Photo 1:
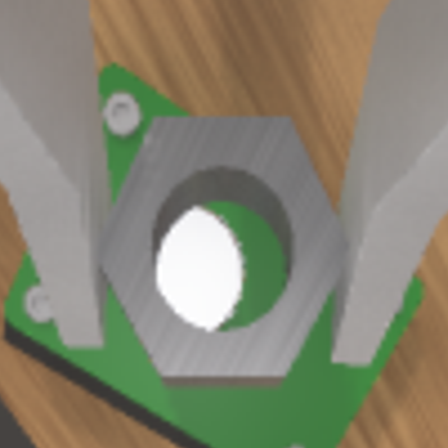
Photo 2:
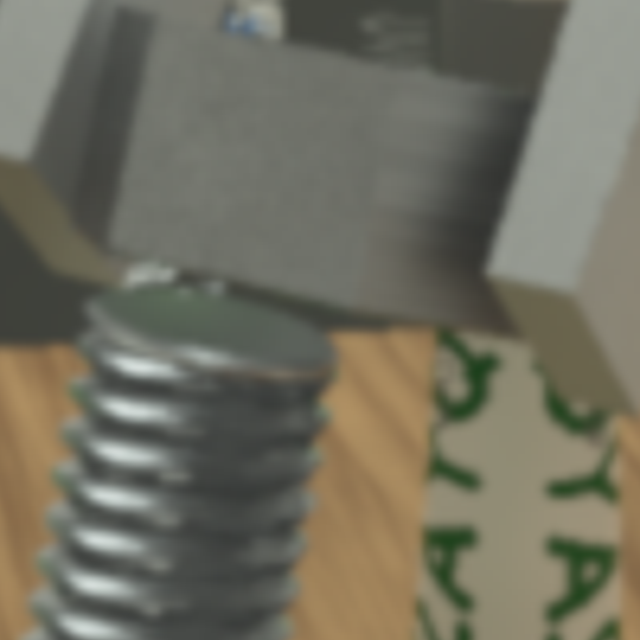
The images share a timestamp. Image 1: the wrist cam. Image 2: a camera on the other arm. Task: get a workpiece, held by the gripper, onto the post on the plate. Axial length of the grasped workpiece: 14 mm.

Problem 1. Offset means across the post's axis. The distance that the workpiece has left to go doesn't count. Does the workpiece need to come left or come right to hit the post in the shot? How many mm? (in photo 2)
Left, 4.3 mm
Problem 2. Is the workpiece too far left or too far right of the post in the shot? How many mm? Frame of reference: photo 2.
Right, 4.3 mm
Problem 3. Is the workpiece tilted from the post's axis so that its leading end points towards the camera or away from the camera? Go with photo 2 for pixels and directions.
Towards
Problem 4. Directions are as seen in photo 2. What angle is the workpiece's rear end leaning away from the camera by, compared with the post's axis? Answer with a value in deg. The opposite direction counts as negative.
9
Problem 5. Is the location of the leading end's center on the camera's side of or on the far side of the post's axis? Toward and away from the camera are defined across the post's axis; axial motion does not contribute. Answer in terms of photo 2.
Camera's side
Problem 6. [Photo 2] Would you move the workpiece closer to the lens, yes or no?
No
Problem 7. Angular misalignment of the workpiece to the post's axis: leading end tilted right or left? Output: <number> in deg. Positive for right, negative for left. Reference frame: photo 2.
-1
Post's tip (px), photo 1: (184, 273)
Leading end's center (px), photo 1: (221, 276)
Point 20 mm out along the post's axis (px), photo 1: (185, 266)
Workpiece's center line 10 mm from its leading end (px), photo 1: (222, 258)
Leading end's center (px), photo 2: (295, 286)
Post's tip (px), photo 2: (214, 323)
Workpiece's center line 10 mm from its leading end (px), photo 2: (329, 115)
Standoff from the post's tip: 3.5 mm
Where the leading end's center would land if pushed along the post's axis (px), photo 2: (284, 345)
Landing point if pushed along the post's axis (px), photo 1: (220, 277)
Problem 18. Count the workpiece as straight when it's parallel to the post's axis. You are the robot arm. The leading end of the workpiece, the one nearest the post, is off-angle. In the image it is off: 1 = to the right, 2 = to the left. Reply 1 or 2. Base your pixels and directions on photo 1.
1
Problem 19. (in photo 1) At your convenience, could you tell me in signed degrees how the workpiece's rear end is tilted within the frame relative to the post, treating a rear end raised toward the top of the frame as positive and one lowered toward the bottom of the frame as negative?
+9°
